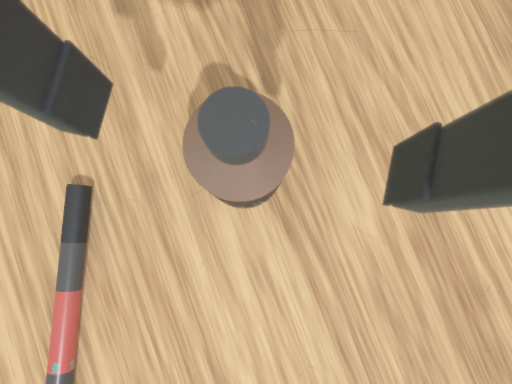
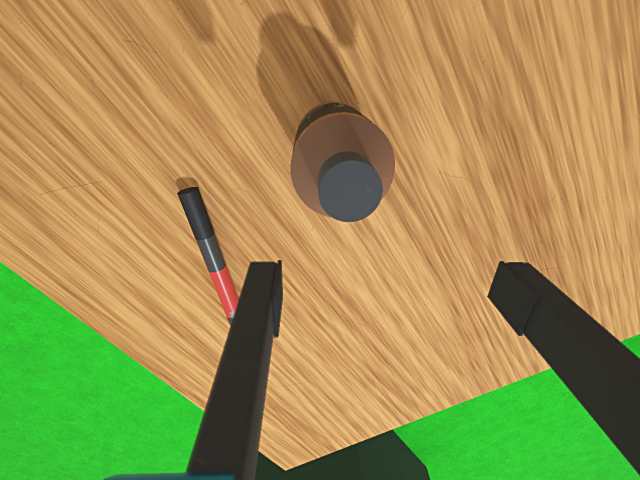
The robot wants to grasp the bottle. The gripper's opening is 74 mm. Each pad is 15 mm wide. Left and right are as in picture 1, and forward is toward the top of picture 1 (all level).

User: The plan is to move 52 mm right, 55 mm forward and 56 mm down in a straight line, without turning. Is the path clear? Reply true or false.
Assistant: true
